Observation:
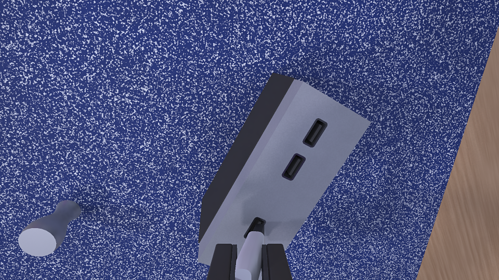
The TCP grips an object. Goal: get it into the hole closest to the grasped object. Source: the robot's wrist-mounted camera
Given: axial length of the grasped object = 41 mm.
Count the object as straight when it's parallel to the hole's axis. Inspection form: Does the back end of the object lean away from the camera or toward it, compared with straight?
The back end leans 16.5° toward the camera.
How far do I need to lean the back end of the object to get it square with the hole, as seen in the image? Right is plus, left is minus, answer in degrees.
15.3°
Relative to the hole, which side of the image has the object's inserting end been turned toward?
Right
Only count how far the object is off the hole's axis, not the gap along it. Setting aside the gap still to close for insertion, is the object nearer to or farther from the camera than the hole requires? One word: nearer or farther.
farther
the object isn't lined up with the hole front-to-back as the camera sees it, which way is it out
back, away from the camera
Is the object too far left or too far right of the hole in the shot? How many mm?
Right, 2 mm
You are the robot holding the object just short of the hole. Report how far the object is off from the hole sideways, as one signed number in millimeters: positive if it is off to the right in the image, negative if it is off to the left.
+2 mm
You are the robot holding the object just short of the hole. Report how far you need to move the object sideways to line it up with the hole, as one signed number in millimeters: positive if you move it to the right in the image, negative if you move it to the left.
-2 mm
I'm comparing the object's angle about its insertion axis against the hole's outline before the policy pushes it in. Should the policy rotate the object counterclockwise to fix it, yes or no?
No.
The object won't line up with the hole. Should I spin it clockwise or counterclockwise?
Spin it 29.4° clockwise.
